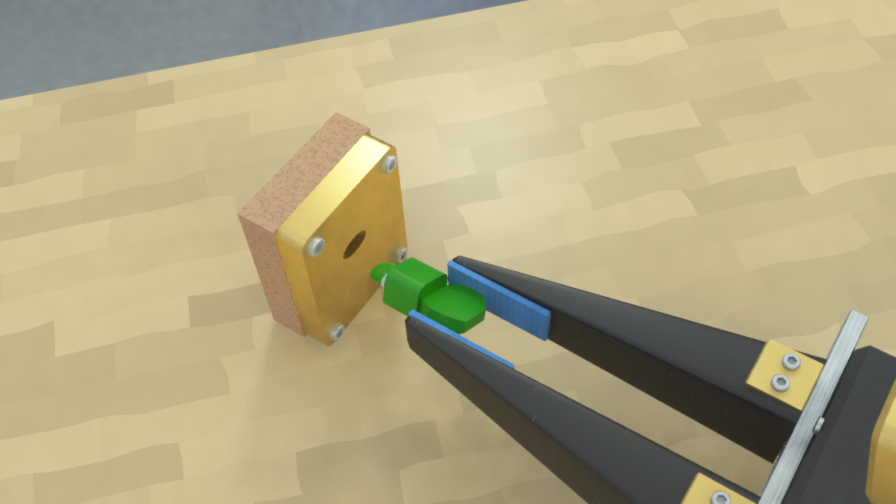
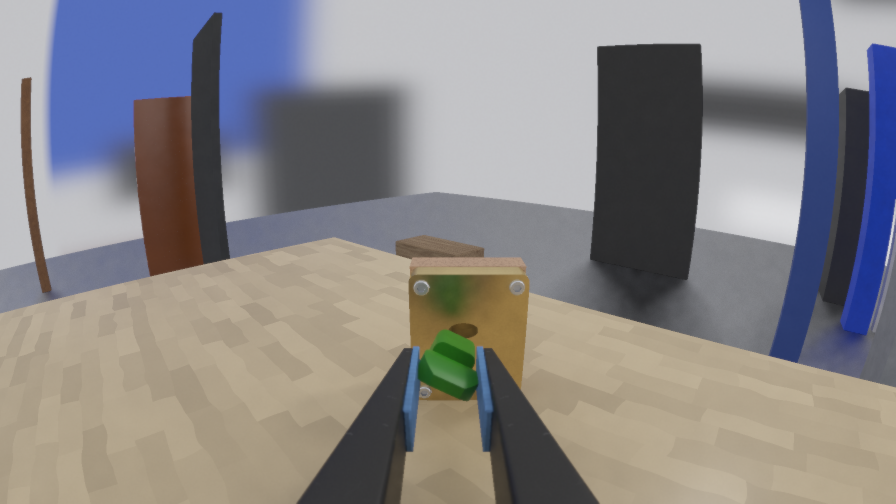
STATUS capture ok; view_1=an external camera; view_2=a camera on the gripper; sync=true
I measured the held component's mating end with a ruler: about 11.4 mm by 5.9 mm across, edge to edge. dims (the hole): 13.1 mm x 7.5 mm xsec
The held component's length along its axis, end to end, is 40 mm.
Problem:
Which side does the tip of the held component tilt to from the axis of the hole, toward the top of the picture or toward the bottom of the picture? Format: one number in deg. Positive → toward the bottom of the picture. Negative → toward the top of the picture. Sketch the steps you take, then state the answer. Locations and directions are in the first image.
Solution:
Tip at (378, 269)
30 mm back along its center line: (449, 307)
If it were straight, that would be at (453, 309)
The difference has a component of 0.3 px toward the top of the picture
At about 3.12 px/mm, that's 0.3 / 3.12 = 0.1 mm
Its rear end leans asin(0.1 / 30) = 0° that way
Answer: 0
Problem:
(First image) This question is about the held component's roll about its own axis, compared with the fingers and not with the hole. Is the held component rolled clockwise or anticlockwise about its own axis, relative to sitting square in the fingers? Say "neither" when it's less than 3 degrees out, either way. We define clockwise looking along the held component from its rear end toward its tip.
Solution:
clockwise
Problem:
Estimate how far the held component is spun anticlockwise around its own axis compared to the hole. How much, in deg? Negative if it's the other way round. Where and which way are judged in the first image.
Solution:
-26
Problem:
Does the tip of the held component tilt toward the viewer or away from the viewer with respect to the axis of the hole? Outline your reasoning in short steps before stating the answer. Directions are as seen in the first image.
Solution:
Tip at (378, 269)
30 mm back along its center line: (449, 307)
If it were straight, that would be at (453, 309)
The difference has a component of 3.9 px toward the viewer
At about 0.98 px/mm, that's 3.9 / 0.98 = 4.0 mm
Its rear end leans asin(4.0 / 30) = 8° that way, so its tip points away from the viewer
Answer: away
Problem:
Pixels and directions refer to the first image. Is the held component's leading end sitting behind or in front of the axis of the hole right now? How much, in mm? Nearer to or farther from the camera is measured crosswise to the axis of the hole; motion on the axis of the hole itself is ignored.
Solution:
in front, 3.5 mm
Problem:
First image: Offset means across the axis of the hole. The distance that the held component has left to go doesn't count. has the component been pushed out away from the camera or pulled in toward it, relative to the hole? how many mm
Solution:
pulled in toward the camera, 3.5 mm
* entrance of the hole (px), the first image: (354, 244)
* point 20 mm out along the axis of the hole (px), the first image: (402, 270)
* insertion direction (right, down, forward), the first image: [-0.84, -0.43, 0.34]
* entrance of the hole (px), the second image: (463, 330)
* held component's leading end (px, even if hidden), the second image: (452, 342)
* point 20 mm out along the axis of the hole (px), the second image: (465, 353)
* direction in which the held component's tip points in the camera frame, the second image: [0.06, -0.14, 0.99]
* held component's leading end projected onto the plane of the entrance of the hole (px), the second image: (452, 327)
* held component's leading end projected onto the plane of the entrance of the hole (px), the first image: (345, 252)
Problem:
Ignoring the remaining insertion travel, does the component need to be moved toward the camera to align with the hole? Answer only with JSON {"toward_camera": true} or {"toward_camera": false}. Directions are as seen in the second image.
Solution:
{"toward_camera": false}
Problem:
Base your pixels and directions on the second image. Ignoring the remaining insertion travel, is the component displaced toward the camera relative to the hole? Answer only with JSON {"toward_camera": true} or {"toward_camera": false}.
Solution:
{"toward_camera": true}
